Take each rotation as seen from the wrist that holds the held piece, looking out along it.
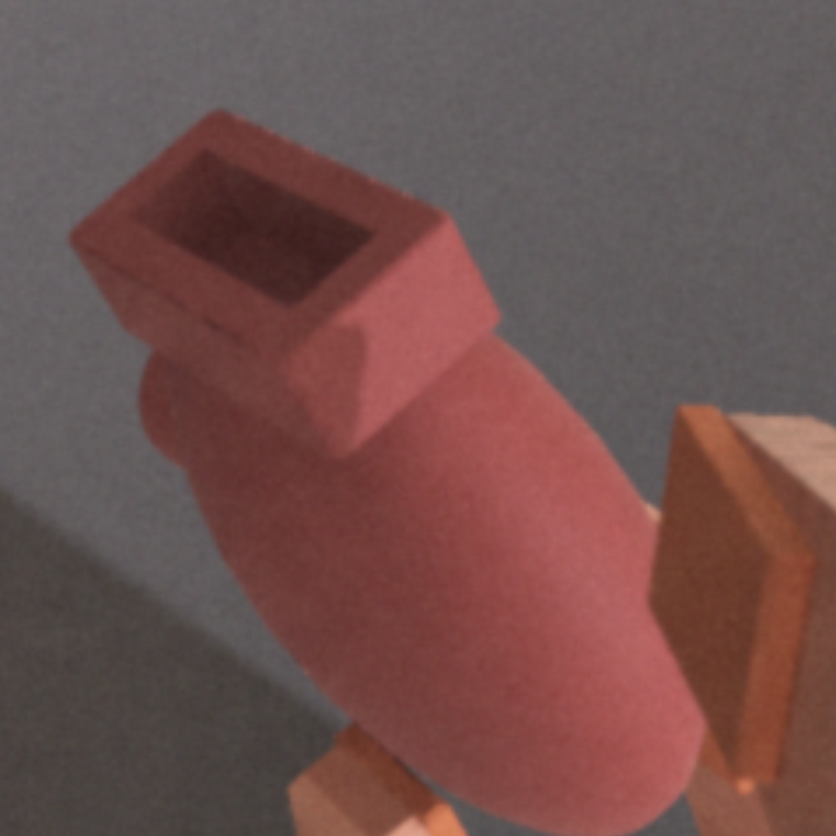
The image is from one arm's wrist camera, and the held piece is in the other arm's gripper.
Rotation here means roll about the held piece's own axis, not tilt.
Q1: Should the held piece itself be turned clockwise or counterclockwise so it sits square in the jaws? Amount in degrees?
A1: 3 degrees counterclockwise
